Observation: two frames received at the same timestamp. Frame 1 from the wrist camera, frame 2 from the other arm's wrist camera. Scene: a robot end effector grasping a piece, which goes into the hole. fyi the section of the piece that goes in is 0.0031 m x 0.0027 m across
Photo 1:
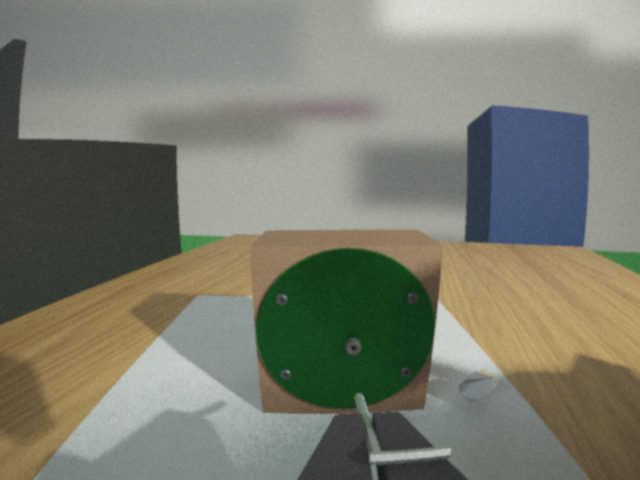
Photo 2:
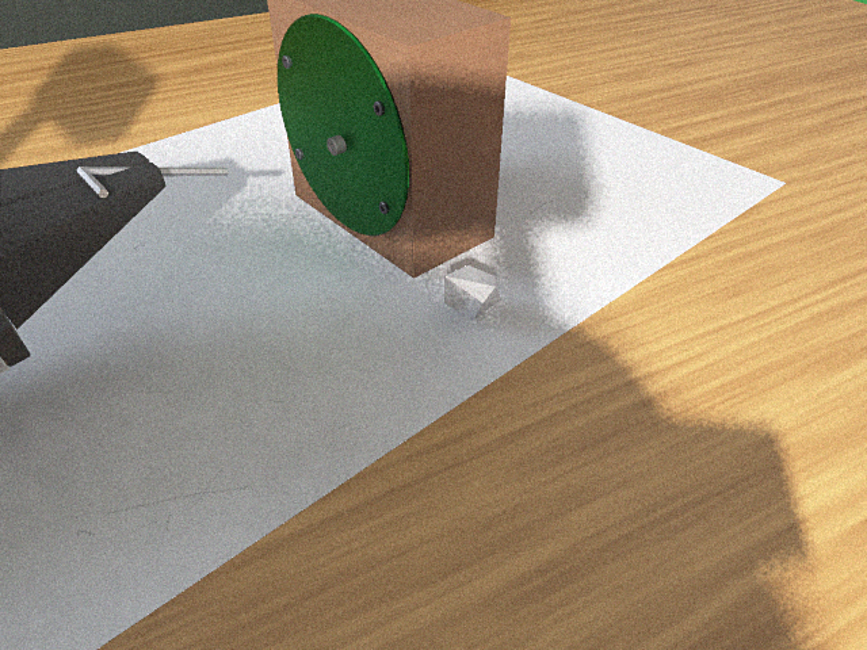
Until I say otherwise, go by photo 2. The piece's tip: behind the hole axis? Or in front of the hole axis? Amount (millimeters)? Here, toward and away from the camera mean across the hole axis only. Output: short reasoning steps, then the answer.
Photo 2: tip at (227, 171), hole at (331, 147)
Photo 1: tip at (358, 396), hole at (353, 348)
Let g be the gap along the axis, d the offset away from photo 2's camera, and s the offset downward in photo 2
s ≈ -4.3 mm
In photo 2 it looks 39.1 mm out along the axis: 0.88 g + 0.48 d = 39.1
In photo 1 it looks -0.9 mm across the axis (right is positive): -0.94 d + 0.33 s = -0.9
Solving: g = 44.7 mm, d = -0.6 mm
Answer: In front, 0.6 mm
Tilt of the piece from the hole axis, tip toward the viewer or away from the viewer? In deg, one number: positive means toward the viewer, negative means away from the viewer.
-9
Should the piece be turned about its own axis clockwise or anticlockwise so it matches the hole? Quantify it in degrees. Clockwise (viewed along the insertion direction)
Can't tell exactly from this view: somewhere between 17° clockwise and 23° anticlockwise. I'd look again from closer, or from another side.
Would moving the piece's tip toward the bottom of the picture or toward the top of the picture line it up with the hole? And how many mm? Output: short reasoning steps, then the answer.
Tip at (227, 171), hole at (331, 147)
Gap along the axis ≈ 44.9 mm
Pushed straight in, it lands at (328, 136)
Its miss has a component of 11.1 px toward the top of the picture
Scale that way ≈ 2.59 px/mm
Offset = 11.1 / 2.59 = 4.3 mm
Answer: Down, 4.3 mm
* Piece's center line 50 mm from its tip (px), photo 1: (376, 459)
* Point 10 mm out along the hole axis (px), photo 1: (355, 359)
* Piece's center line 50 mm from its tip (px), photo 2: (81, 172)
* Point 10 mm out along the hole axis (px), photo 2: (310, 154)
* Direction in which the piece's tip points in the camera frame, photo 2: [0.72, -0.16, 0.68]
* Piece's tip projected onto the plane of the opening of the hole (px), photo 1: (350, 341)
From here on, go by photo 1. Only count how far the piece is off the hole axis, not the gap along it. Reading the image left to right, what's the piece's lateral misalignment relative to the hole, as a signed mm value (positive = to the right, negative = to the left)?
-0.9 mm
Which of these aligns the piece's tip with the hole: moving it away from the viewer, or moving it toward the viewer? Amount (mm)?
Away, 4.2 mm
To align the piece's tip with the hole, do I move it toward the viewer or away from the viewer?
Away
